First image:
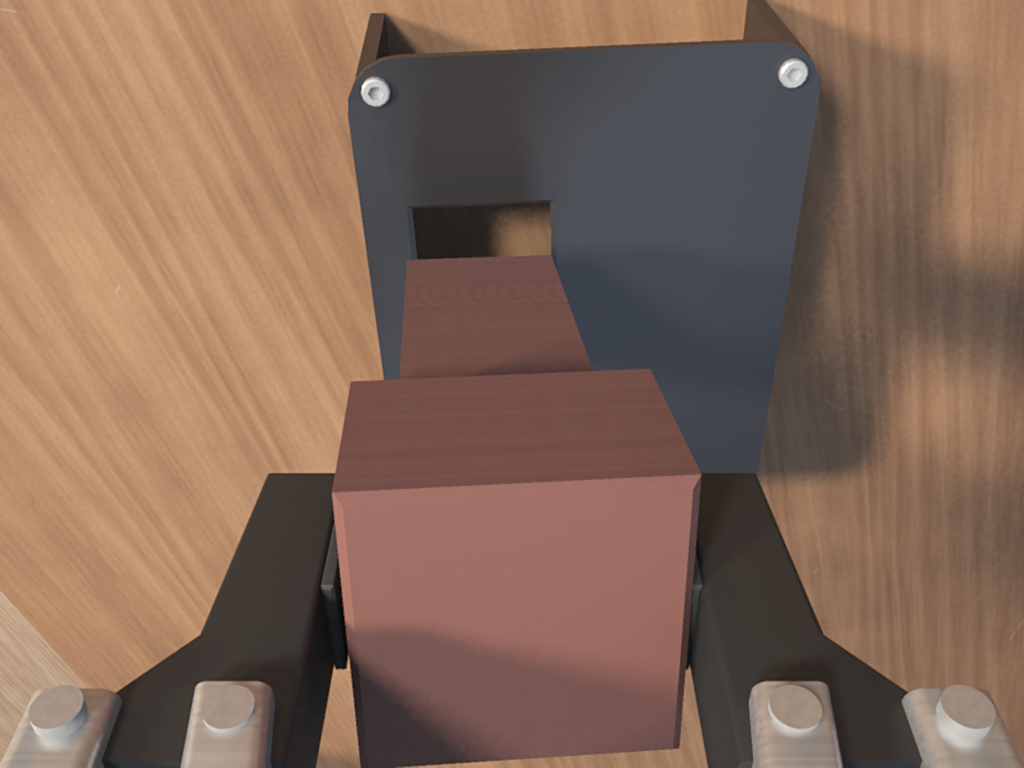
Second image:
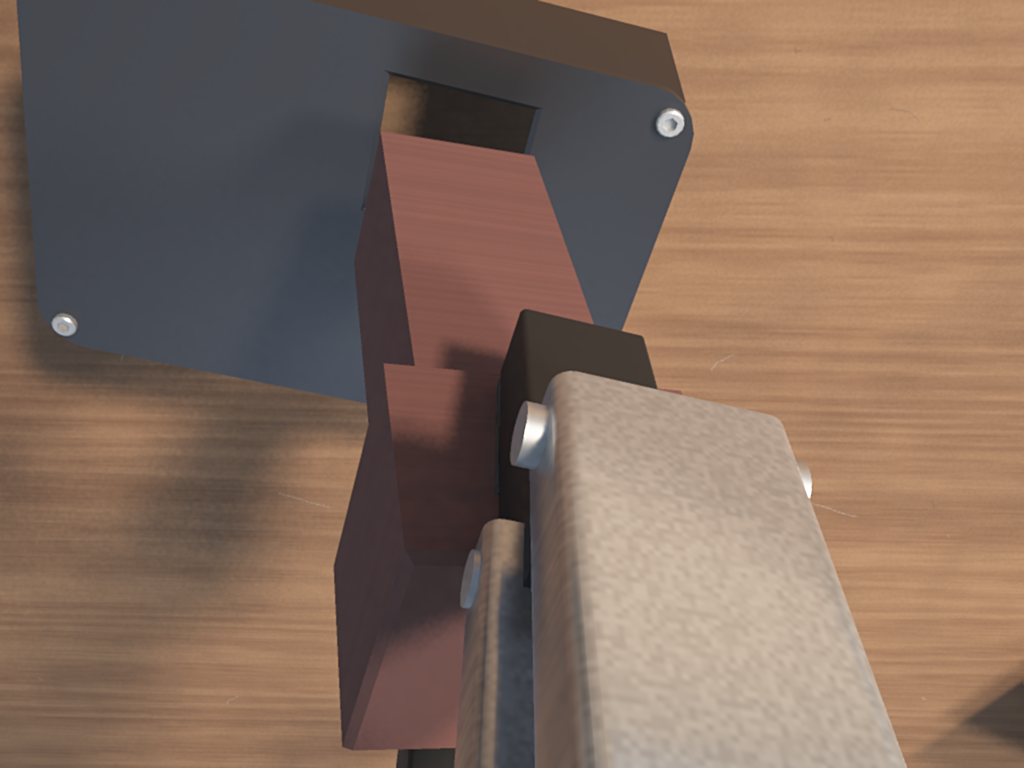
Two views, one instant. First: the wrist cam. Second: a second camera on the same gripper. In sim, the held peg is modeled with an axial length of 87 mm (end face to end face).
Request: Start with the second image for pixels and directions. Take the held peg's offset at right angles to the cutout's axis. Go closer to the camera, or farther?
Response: Farther.

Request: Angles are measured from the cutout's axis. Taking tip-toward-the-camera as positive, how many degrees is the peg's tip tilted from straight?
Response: 2.9 degrees

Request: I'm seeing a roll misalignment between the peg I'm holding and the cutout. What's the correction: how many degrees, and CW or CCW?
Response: 1.7° CCW

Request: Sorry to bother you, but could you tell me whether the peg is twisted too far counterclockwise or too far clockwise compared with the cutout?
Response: Clockwise

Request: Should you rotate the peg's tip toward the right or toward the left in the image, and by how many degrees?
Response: Toward the right, 12.0°

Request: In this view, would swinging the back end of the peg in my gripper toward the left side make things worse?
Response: No
